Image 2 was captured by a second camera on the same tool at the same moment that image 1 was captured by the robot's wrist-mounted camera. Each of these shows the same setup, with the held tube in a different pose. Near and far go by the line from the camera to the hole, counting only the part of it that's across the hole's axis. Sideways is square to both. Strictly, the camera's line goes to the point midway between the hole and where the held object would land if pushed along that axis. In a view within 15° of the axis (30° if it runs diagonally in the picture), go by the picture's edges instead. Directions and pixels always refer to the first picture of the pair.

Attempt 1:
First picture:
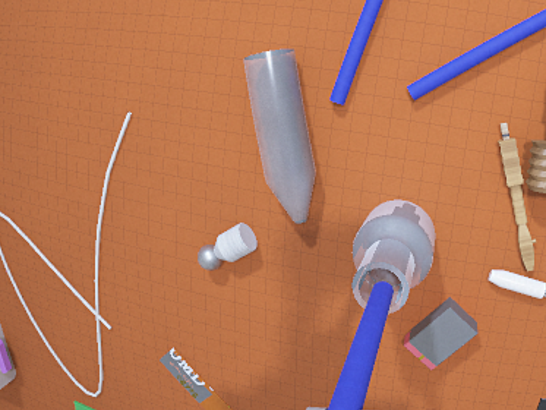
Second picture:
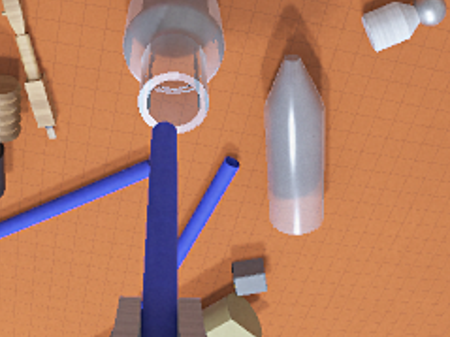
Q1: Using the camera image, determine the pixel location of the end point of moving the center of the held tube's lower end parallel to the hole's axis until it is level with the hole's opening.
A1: (386, 280)

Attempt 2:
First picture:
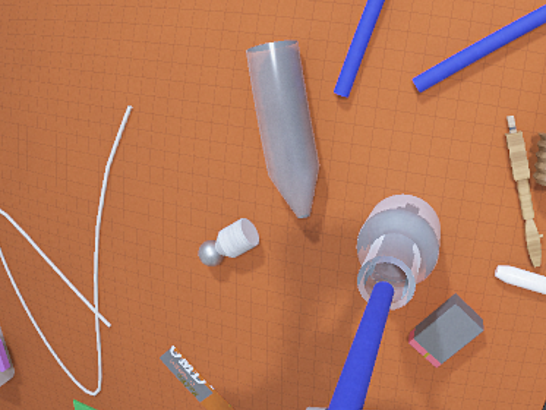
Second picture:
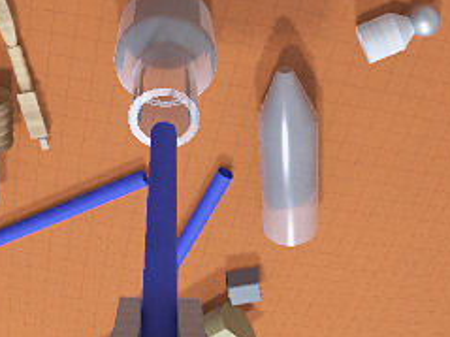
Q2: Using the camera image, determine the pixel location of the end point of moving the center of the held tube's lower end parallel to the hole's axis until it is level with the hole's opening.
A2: (386, 283)

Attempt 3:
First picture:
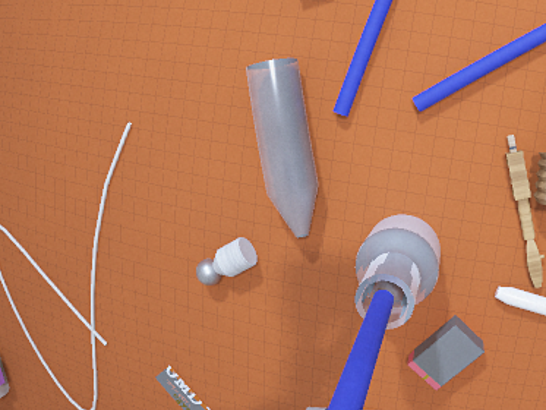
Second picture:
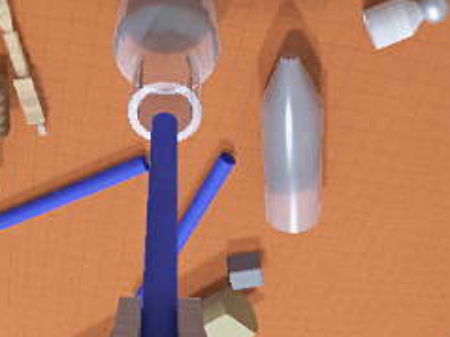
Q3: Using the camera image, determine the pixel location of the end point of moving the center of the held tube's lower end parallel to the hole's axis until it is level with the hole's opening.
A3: (384, 297)
